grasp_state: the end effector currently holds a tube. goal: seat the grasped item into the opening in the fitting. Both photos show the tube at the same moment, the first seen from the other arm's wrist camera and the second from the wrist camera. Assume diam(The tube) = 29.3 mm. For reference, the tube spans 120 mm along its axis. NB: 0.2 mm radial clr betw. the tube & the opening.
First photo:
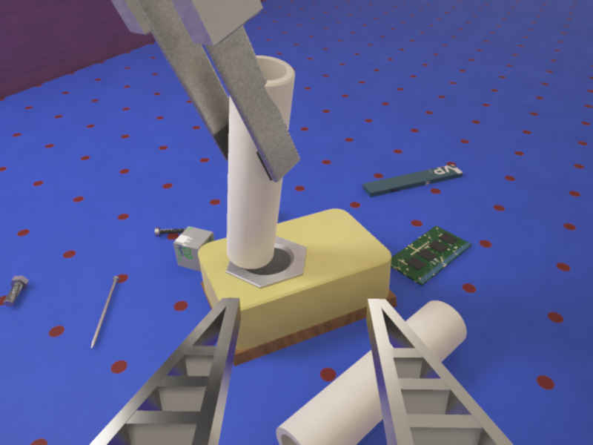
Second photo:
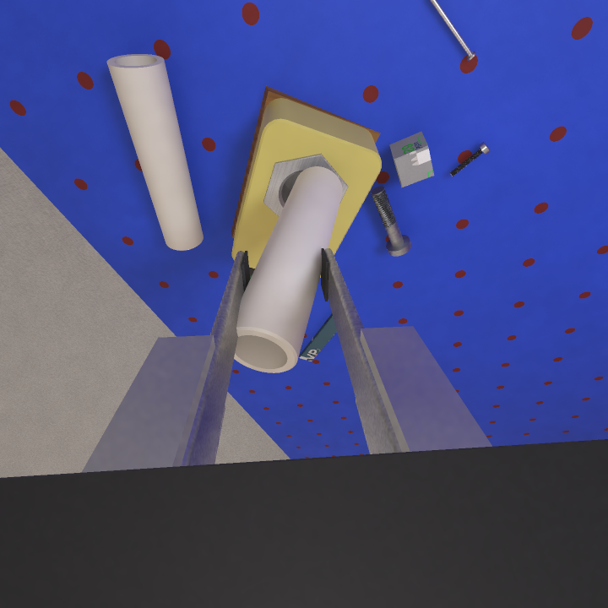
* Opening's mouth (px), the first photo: (267, 258)
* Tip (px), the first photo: (250, 251)
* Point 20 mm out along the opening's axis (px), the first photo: (264, 231)
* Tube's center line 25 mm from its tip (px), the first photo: (252, 222)
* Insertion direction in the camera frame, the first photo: [0.05, 0.85, 0.53]
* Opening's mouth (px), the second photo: (305, 195)
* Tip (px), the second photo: (318, 189)
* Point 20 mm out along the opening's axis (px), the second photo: (306, 213)
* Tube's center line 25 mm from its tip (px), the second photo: (310, 212)
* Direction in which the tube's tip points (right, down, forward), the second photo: [0.21, -0.73, 0.65]
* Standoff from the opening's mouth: 5.4 mm
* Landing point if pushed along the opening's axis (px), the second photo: (317, 185)
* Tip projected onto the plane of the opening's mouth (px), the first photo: (251, 258)
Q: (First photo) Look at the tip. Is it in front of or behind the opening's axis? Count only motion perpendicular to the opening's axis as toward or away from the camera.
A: Behind
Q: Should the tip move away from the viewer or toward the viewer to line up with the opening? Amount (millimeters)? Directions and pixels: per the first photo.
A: 2.3 mm toward
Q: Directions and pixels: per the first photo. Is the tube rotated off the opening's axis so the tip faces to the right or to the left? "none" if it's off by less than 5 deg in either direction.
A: Left
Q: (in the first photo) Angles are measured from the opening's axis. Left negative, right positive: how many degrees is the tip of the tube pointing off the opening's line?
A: -8°
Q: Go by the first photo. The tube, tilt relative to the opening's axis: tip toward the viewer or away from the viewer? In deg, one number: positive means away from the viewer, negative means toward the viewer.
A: 12
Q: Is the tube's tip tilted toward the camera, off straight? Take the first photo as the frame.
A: No.
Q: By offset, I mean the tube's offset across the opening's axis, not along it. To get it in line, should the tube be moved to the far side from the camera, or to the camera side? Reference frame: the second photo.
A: To the far side from the camera, 6.0 mm.
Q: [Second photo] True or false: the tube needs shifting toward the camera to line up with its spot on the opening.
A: False
